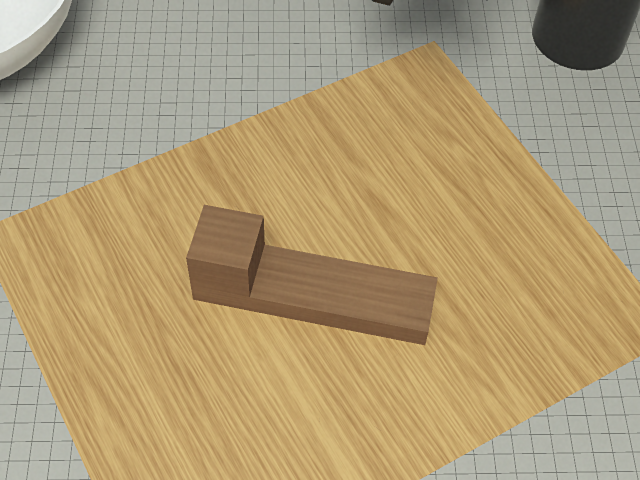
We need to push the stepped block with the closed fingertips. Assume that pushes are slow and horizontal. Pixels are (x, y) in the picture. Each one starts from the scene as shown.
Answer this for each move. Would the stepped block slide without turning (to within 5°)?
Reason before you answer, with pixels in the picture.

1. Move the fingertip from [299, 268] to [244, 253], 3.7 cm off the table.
Center of mass: [287, 276]
Looking along the push, its line passes 0.3 cm left of the center of mass.
That leaves almost no lever to turn it.
Answer: Yes.

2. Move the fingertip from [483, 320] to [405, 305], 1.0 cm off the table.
Center of mass: [287, 276]
The line of the push goes through the center of mass.
That leaves almost no lever to turn it.
Answer: Yes.

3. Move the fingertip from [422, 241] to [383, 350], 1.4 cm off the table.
Center of mass: [287, 276]
Looking along the push, its line passes 7.3 cm left of the center of mass.
Pushing on the left turns it clockwise.
Answer: No.

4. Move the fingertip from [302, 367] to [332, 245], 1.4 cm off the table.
Center of mass: [287, 276]
Looking along the push, its line passes 2.3 cm right of the center of mass.
Pushing on the right turns it counterclockwise.
Answer: No.

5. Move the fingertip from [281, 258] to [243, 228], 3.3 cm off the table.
Center of mass: [287, 276]
Looking along the push, its line passes 0.1 cm right of the center of mass.
That leaves almost no lever to turn it.
Answer: Yes.
